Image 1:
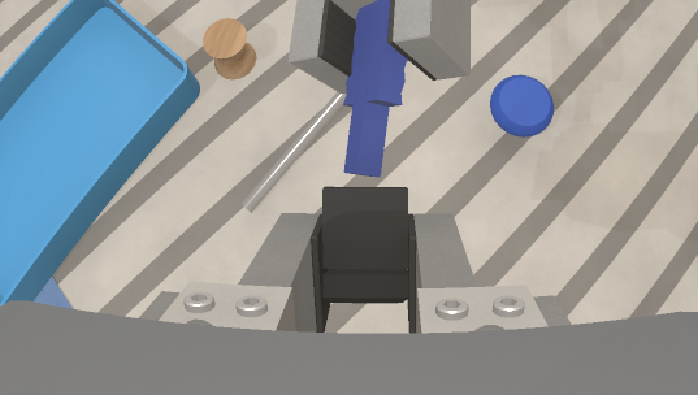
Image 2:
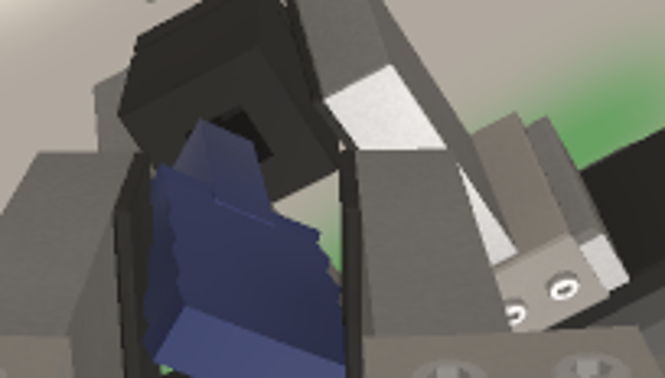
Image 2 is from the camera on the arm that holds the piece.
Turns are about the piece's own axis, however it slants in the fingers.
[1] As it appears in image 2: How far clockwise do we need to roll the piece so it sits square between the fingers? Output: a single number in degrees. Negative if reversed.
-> -29.7
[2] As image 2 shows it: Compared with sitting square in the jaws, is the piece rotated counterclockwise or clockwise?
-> clockwise
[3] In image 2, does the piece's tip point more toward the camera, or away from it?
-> away
